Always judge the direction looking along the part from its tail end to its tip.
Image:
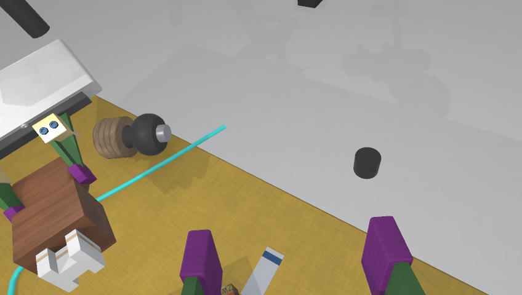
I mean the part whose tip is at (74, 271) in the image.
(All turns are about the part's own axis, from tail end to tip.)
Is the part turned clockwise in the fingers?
No
